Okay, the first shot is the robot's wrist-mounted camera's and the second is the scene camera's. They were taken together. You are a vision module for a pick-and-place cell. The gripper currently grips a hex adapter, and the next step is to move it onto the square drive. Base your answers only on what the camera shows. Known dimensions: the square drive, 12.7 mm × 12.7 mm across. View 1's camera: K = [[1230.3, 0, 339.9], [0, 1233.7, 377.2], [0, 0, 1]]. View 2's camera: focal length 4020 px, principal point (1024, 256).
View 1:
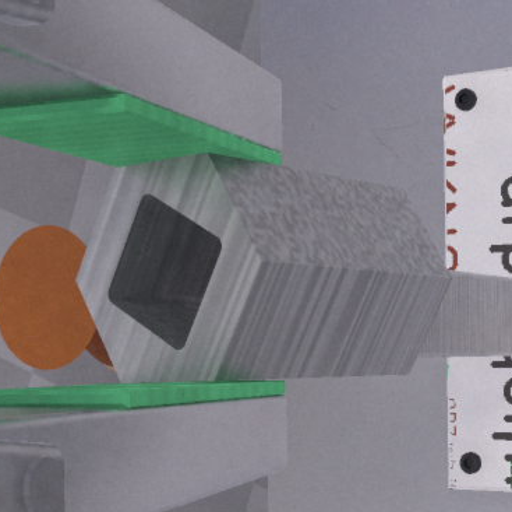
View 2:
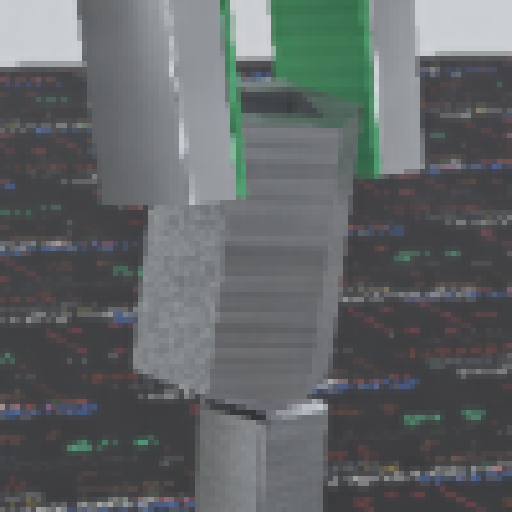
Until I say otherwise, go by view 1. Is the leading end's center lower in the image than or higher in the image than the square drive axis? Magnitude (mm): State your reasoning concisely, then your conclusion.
Leading end at (363, 285), square drive at (359, 311)
Gap along the axis ≈ 3.9 mm
Pushed straight on, it lands at (377, 286)
Its miss has a component of 26.5 px toward the top of the picture
Scale that way ≈ 7.41 px/mm
Offset = 26.5 / 7.41 = 3.6 mm
Final answer: higher, 3.6 mm
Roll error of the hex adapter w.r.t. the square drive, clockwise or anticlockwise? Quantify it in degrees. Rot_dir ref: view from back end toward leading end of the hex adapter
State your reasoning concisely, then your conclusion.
Across its leading end, its midline runs from (327, 371) to (402, 195)
Matched to the square drive, that would run from (365, 383) to (362, 187)
So it's rolled about 29° clockwise
Final answer: clockwise, 29°
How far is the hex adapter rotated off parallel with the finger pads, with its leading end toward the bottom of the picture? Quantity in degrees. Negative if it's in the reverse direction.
0
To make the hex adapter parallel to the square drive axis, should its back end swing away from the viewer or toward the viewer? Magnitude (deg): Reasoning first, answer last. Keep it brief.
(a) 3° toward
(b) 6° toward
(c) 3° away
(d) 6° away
If it were straight, the hex adapter would be seen about 29° from end-on
It's seen about 35° from end-on
Its back end leans 35 - 29 = 6° away from the viewer, so its leading end points toward the viewer
Final answer: b
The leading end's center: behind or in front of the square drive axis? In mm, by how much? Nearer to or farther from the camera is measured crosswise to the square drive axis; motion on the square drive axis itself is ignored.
in front, 2.6 mm
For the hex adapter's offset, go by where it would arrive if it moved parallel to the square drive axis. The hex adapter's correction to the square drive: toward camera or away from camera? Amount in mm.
Away from camera, 2.6 mm.
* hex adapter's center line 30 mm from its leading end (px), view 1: (211, 274)
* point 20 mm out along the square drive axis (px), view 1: (279, 307)
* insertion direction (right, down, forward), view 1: [0.50, -0.02, 0.86]
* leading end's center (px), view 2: (231, 371)
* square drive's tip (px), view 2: (263, 399)
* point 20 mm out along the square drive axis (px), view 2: (270, 255)
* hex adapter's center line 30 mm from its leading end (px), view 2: (257, 157)
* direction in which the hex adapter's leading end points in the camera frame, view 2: [-0.16, 0.95, 0.25]
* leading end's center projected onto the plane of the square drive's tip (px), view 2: (230, 399)
